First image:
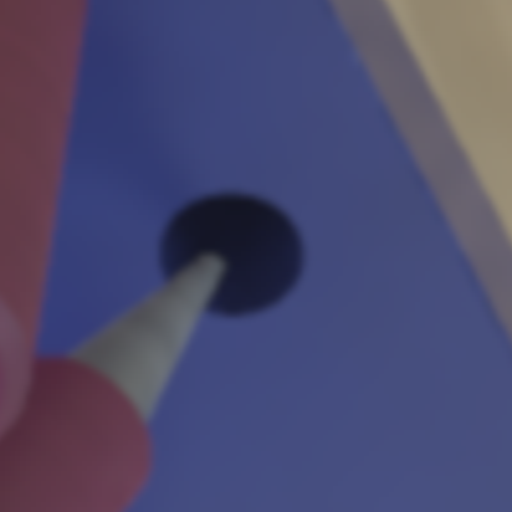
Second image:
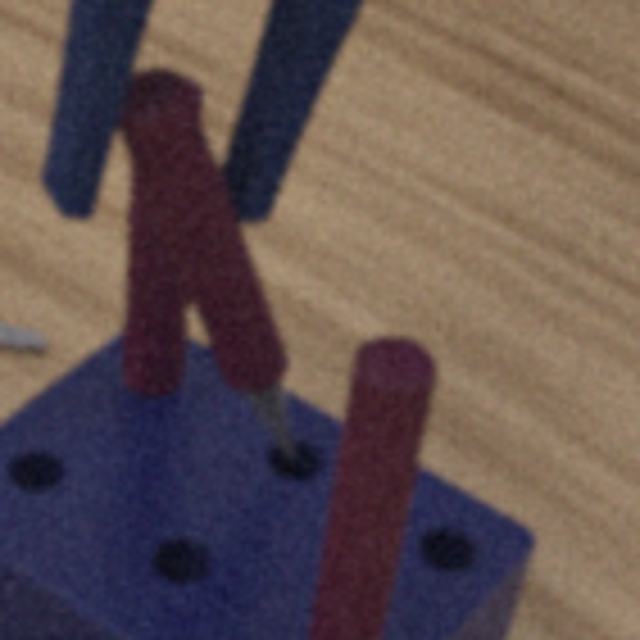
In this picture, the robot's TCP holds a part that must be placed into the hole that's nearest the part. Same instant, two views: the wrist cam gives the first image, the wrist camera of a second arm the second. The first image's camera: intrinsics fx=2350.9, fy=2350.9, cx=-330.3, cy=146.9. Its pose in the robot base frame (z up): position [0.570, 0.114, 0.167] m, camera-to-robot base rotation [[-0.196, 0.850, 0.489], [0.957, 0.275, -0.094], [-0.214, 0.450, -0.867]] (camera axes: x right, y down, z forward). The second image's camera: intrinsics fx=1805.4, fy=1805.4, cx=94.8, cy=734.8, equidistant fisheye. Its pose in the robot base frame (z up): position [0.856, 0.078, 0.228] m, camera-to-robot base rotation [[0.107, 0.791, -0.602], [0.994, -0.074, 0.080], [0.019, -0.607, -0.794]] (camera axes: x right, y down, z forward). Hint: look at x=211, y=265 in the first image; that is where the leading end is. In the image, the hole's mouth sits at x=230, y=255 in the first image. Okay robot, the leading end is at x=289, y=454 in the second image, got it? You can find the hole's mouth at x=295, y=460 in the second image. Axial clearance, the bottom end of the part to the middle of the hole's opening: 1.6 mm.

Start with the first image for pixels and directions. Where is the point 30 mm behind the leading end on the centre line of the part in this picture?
x=17, y=493

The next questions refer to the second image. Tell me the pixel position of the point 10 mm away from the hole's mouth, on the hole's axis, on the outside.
x=302, y=415

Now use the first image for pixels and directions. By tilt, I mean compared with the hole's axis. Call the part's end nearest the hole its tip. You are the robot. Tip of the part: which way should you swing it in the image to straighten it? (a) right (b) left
b

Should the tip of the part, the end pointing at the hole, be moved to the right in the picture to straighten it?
No

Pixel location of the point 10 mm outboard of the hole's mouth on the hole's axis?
x=229, y=331

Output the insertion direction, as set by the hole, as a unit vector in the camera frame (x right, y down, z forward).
[0.21, -0.45, 0.87]

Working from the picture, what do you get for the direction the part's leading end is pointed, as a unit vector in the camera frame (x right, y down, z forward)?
[0.54, -0.41, 0.73]

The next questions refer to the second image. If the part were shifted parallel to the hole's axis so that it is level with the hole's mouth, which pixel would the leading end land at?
x=288, y=461

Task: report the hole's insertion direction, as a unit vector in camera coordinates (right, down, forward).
[-0.02, 0.61, 0.79]

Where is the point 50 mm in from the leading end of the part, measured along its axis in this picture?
x=209, y=247

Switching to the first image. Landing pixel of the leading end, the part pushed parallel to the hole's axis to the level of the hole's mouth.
x=211, y=253

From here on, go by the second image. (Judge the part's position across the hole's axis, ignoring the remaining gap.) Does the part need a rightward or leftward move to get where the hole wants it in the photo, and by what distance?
Rightward, 1.1 mm

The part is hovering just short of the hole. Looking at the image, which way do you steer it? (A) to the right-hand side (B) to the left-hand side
A

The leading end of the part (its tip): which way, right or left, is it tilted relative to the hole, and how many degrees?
Right, 18°

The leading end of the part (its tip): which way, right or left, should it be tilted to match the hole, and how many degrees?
Left, 18°
